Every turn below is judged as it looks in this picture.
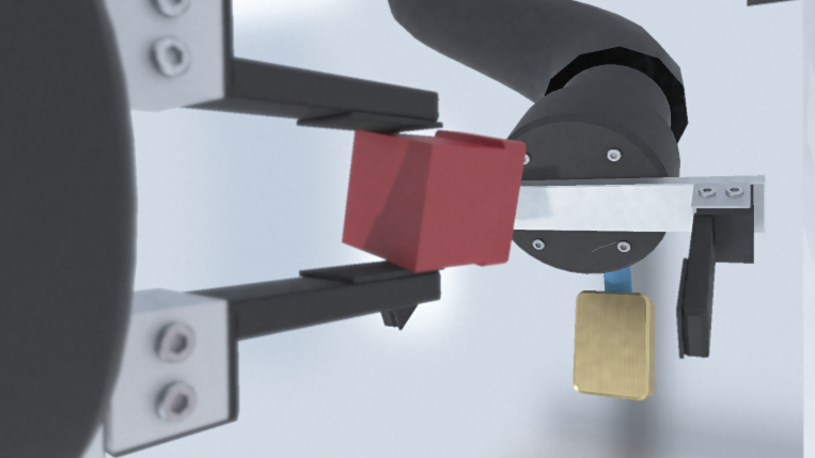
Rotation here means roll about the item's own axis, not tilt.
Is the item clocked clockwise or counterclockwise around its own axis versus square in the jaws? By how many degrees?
clockwise, 12°
